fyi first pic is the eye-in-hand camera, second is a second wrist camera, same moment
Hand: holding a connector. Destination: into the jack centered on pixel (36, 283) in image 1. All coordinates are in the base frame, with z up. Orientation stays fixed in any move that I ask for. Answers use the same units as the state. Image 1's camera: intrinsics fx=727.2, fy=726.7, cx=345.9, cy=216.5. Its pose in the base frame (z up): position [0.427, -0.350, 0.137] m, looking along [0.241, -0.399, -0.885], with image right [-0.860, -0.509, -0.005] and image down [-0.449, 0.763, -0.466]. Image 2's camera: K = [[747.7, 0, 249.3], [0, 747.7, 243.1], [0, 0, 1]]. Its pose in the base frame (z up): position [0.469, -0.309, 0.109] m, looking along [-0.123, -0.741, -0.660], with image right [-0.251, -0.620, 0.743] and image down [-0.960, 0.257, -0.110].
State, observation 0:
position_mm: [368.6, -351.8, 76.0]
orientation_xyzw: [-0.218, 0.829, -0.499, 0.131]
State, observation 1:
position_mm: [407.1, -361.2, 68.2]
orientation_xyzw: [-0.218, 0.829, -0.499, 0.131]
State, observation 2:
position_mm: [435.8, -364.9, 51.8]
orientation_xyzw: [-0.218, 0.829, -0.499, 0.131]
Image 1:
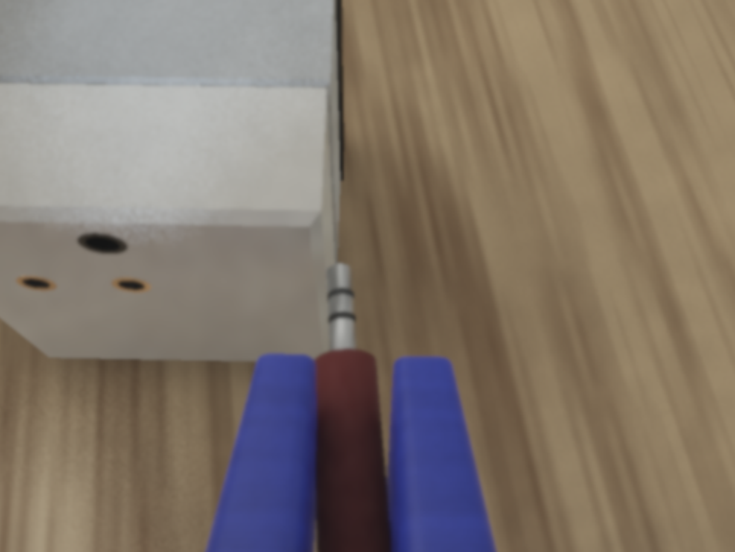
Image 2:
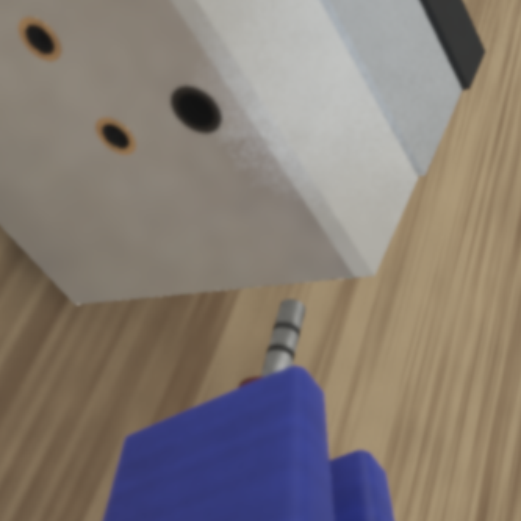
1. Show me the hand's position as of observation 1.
[407.1, -361.2, 68.2]

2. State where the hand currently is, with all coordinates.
[435.8, -364.9, 51.8]

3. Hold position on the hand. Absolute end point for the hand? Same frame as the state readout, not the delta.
[435.8, -364.9, 51.8]

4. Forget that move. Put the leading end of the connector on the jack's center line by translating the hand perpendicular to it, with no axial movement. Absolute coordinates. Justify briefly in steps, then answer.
Now at [435.8, -364.9, 51.8]
Move by [38.2, 21.6, -8.2]
x: 435.8 + 38.2 = 474.0
y: -364.9 + 21.6 = -343.3
z: 51.8 - 8.2 = 43.6
So: [474.0, -343.3, 43.6]
